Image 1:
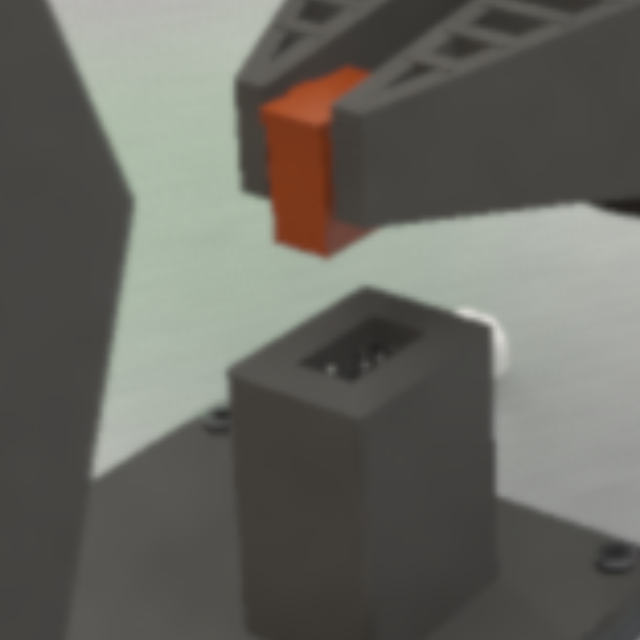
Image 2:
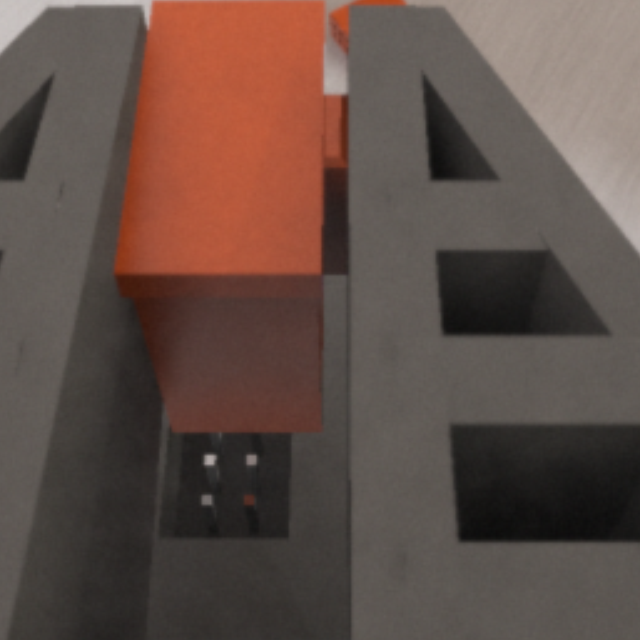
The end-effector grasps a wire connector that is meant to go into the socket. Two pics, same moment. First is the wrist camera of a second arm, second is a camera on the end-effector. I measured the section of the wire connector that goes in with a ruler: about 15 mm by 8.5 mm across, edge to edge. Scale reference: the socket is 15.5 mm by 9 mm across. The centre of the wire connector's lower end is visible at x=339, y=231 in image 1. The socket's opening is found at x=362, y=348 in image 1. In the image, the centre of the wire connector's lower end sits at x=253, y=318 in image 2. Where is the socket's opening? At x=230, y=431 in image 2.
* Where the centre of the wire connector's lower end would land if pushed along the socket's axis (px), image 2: x=268, y=428
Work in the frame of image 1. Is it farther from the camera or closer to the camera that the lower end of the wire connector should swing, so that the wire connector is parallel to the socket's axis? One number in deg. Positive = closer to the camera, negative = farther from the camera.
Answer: 0
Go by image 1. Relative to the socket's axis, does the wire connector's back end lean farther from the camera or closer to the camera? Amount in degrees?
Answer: 0°
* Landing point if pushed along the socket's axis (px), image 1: x=344, y=343
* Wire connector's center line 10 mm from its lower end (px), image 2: x=242, y=227
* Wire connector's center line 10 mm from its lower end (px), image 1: x=336, y=159
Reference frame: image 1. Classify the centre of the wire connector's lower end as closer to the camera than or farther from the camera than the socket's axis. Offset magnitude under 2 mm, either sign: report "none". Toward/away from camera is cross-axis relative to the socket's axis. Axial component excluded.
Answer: none
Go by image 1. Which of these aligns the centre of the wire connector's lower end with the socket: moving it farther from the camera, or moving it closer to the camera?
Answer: Closer
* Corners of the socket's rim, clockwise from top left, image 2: x=177, y=336, x=294, y=336, x=288, y=538, x=157, y=538
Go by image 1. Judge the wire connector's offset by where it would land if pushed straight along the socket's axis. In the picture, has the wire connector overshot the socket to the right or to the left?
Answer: It has overshot to the left.
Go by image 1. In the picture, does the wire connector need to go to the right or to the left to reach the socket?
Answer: It needs to go to the right.
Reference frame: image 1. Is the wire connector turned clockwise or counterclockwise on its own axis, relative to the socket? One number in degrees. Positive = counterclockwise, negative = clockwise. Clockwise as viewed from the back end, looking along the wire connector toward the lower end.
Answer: 0
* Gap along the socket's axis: 16 mm
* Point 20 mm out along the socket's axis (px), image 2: x=202, y=290
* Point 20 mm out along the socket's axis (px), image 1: x=356, y=209
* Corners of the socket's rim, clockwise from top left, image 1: x=296, y=363, x=372, y=315, x=427, y=332, x=352, y=382
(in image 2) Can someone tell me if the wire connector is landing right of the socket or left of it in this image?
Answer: It's landing right of it.
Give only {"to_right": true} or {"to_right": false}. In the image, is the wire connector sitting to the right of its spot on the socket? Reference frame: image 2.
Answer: {"to_right": true}
